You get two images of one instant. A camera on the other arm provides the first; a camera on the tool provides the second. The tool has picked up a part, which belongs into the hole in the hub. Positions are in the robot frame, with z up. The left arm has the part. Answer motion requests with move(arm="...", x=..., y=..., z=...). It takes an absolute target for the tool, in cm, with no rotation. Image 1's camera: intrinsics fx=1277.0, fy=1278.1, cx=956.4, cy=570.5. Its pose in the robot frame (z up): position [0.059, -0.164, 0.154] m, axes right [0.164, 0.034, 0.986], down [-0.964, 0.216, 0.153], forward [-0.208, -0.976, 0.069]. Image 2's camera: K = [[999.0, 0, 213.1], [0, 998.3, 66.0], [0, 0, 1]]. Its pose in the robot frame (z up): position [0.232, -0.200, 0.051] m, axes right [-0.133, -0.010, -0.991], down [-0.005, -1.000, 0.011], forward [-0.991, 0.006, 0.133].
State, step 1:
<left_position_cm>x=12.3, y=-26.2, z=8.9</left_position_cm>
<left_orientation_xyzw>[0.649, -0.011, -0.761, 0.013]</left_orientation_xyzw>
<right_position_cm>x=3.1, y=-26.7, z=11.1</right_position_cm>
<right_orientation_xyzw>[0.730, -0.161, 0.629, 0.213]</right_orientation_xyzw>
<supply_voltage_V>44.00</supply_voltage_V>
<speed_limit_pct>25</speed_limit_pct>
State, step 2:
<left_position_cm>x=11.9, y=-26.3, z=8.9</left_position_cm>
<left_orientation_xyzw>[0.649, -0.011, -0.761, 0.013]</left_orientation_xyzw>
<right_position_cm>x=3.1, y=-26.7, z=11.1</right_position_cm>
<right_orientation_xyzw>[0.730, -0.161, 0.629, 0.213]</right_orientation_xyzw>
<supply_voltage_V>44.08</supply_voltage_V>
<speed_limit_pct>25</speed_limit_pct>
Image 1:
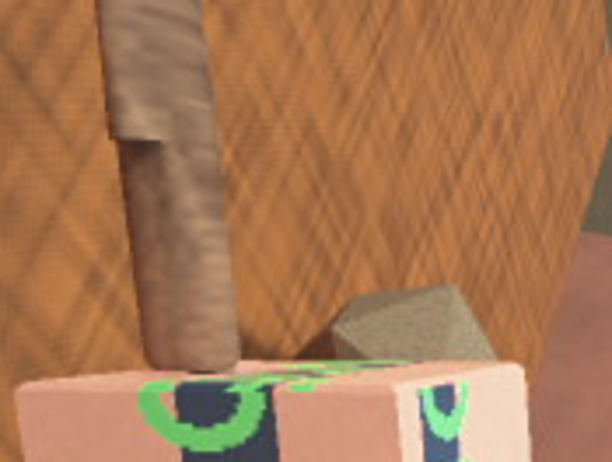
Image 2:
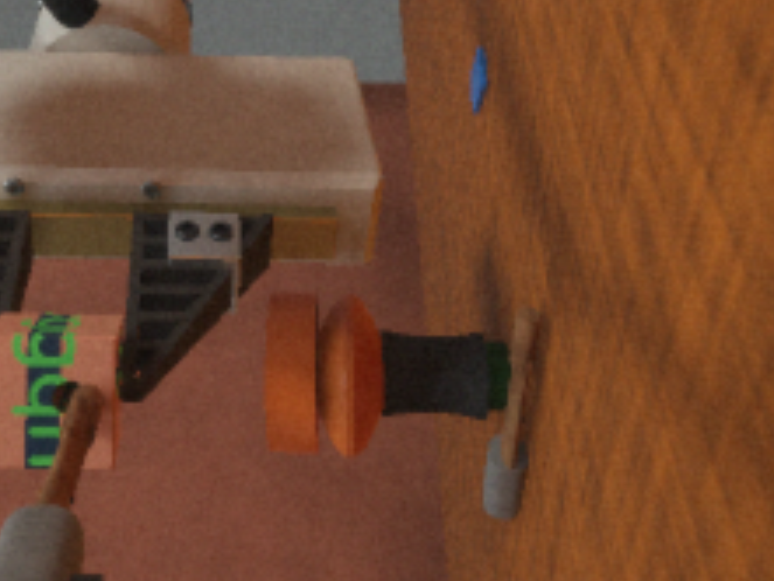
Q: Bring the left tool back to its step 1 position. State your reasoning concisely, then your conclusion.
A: Now at x=11.9, y=-26.3, z=8.9
Move by x=0.4, y=0.1, z=0.0
x: 11.9 + 0.4 = 12.3
y: -26.3 + 0.1 = -26.2
z: 8.9 + 0.0 = 8.9
Answer: move(arm="left", x=12.3, y=-26.2, z=8.9)

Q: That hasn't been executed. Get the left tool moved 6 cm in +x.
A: move(arm="left", x=17.9, y=-26.3, z=8.9)

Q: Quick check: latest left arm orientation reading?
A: [0.649, -0.011, -0.761, 0.013]
